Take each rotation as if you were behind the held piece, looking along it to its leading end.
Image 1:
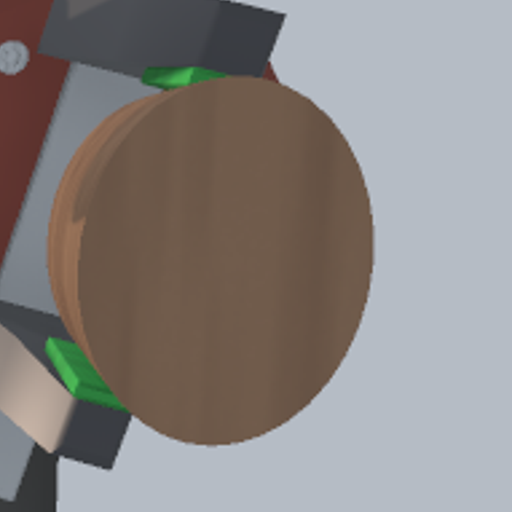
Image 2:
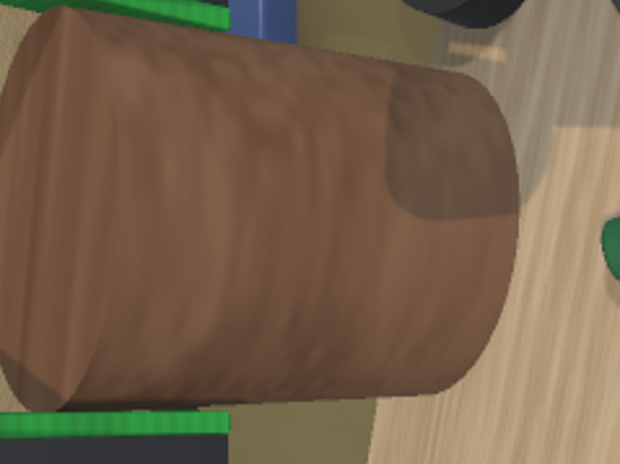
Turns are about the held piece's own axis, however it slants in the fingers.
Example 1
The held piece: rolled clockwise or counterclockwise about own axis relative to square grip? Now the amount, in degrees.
17 deg clockwise

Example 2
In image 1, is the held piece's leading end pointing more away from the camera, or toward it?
toward
